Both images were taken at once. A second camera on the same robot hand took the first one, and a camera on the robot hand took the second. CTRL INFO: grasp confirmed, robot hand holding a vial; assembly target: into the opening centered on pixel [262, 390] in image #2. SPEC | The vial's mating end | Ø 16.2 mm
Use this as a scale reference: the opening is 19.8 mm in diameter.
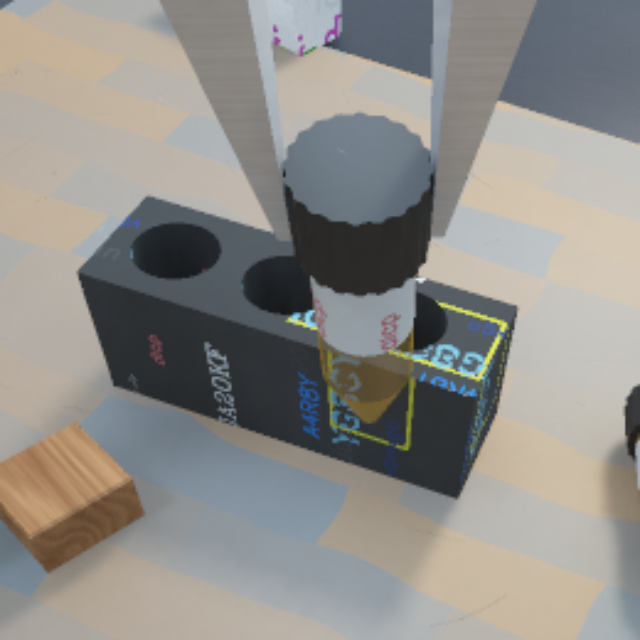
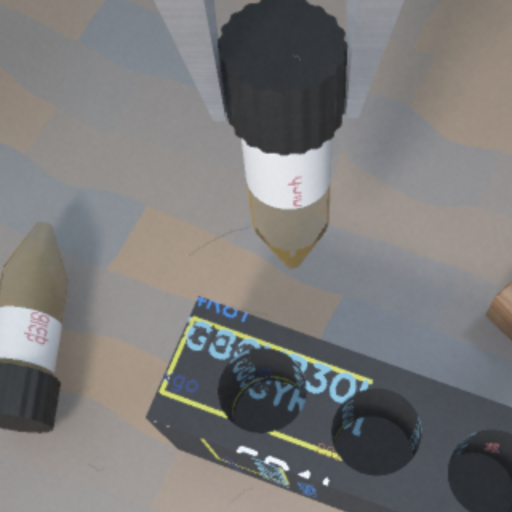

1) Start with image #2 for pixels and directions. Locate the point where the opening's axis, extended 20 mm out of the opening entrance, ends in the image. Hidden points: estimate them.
(250,359)
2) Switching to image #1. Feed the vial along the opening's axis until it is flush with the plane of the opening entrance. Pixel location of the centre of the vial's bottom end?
(369,420)
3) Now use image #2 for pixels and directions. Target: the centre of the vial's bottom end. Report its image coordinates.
(292,261)
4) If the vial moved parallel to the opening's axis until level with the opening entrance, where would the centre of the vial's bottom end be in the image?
(292,264)
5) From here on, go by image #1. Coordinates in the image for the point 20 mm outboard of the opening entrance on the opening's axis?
(407,233)
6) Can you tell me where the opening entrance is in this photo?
(402,319)
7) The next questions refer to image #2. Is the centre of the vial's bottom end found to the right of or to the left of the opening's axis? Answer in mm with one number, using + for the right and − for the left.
13.1
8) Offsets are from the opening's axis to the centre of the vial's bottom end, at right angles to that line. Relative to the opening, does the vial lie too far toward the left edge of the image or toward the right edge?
It lies too far toward the right edge.
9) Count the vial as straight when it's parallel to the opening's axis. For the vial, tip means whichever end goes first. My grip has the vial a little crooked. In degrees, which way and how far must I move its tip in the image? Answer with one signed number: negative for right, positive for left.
-4°
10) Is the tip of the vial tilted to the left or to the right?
The tip is tilted to the left.
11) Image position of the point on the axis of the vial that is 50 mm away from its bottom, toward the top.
(283,67)
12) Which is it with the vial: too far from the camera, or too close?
Too far from the camera, 27.6 mm.
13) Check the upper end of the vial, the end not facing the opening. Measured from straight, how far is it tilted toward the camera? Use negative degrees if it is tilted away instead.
-9°
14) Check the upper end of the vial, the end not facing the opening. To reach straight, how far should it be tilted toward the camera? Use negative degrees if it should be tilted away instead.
9°
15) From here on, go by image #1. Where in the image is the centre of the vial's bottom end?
(369,414)
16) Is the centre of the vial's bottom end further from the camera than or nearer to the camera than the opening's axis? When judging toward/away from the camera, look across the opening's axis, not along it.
Nearer
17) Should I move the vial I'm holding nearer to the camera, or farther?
I should move it farther.
